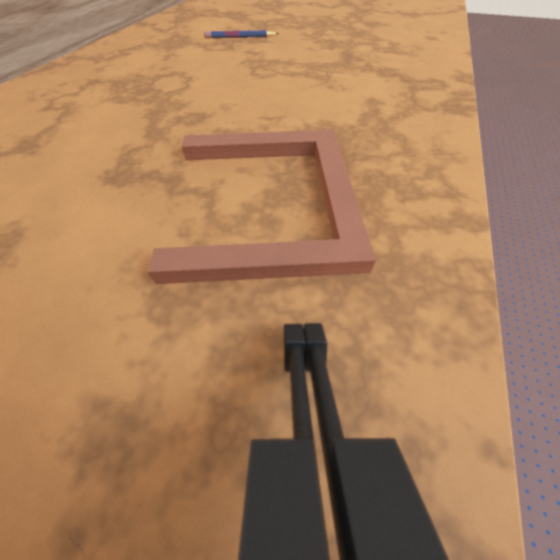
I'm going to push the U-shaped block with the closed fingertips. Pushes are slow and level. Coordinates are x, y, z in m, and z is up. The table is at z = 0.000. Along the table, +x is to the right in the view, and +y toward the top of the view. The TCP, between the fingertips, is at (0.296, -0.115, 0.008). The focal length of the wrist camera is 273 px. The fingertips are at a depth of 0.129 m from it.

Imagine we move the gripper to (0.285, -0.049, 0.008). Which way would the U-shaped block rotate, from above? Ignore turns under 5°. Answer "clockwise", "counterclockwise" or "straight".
straight

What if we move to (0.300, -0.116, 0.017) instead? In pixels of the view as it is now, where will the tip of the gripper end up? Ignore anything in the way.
(312, 331)

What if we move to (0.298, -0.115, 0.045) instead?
(314, 295)

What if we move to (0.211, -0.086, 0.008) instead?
(139, 287)
